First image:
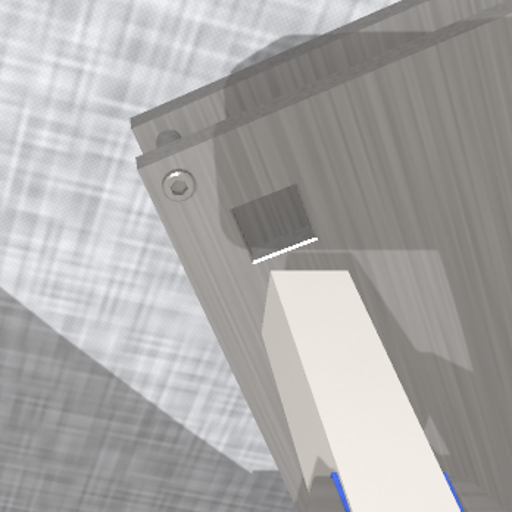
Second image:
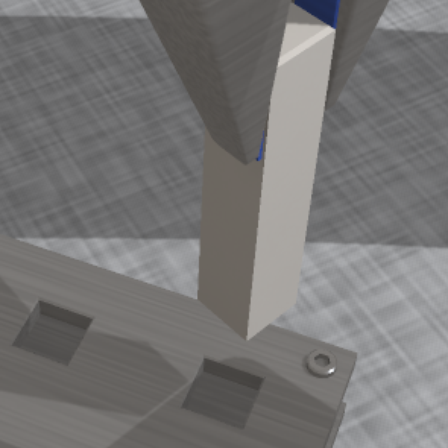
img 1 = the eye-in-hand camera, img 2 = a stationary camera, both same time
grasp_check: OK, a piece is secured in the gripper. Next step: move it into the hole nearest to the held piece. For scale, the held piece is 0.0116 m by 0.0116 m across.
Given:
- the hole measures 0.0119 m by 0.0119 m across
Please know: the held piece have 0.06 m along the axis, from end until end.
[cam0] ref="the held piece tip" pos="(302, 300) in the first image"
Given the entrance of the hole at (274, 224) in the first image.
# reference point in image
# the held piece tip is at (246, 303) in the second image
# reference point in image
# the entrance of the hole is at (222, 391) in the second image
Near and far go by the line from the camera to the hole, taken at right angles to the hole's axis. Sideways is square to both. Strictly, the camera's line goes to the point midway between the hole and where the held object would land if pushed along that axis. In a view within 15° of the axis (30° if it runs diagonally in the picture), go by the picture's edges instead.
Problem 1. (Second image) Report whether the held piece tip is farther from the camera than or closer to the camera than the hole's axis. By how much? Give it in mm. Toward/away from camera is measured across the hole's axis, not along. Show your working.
The second image: leading end at (246, 303), hole at (222, 391)
The first image: leading end at (302, 300), hole at (274, 224)
Let g be the gap along the axis, d the offset away from the second image's camera, and s the offset to the right in the second image
s ≈ 2.8 mm
In the second image it looks 14.9 mm out along the axis: 0.54 g + 0.84 d - 0.01 s = 14.9
In the first image it looks 0.0 mm across the axis (right is positive): -0.96 d - 0.29 s = 0.0
Solving: g = 29.0 mm, d = -0.8 mm
=> Closer, 0.8 mm
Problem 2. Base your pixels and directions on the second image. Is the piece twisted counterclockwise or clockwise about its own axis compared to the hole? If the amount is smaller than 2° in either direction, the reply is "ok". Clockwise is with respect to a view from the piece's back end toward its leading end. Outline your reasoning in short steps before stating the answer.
Across its leading end, its midline runs from (224, 285) to (268, 322)
Matched to the hole, that would run from (217, 294) to (275, 313)
So it's rolled about 25° clockwise
=> Clockwise
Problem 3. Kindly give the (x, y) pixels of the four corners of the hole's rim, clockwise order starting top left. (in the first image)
(232, 210), (296, 185), (315, 238), (253, 262)
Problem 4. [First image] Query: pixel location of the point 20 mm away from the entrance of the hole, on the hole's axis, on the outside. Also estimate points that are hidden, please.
(296, 284)
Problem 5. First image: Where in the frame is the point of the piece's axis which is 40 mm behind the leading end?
(372, 485)
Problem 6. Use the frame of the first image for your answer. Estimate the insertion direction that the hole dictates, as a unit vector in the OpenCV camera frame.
[0.00, -0.56, 0.83]
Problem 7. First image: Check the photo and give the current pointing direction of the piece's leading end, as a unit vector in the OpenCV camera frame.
[0.00, -0.56, 0.83]
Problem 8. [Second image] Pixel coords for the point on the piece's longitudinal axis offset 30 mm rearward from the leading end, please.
(257, 182)
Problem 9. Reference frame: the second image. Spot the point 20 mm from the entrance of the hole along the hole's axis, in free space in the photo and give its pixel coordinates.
(227, 328)
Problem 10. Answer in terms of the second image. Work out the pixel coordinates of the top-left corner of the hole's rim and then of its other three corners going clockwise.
(204, 356), (263, 377), (242, 427), (181, 405)
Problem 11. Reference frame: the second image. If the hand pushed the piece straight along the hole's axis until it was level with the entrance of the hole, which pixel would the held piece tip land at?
(237, 396)
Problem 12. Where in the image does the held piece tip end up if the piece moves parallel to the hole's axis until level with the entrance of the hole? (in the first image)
(269, 211)
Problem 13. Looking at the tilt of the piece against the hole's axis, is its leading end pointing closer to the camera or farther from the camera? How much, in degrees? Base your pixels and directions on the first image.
0°
